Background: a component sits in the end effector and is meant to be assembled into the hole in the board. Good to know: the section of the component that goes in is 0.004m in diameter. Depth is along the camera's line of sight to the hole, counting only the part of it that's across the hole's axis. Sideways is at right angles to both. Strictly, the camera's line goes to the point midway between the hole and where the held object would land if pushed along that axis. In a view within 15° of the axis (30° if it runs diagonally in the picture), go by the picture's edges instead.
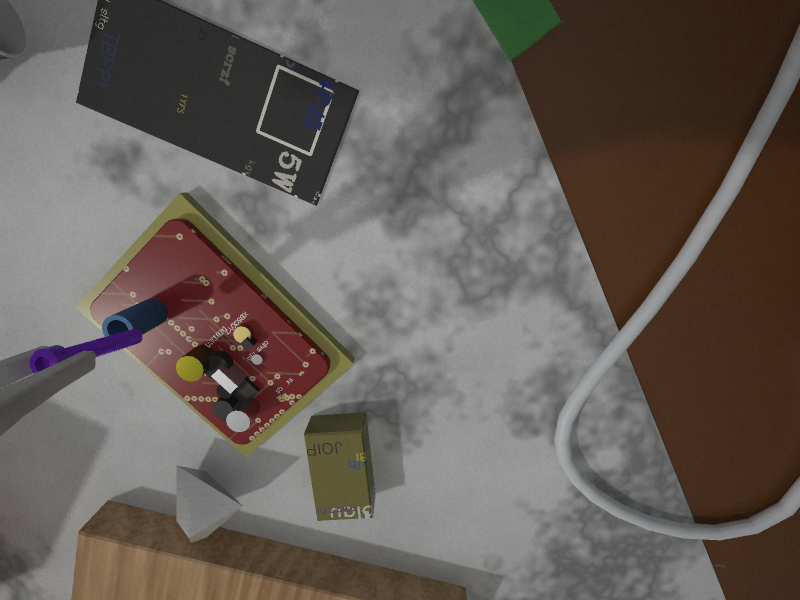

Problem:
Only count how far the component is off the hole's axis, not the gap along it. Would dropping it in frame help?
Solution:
No
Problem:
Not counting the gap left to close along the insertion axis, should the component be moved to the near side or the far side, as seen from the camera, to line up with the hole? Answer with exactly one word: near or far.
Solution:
far
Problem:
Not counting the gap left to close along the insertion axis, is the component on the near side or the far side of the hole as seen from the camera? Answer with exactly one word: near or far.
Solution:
near
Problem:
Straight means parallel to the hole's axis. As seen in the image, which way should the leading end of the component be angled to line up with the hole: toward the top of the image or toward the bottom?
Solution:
top
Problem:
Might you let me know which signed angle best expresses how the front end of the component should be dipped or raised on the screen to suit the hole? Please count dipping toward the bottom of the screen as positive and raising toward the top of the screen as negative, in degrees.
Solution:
-9°
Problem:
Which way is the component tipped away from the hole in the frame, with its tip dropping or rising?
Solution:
dropping
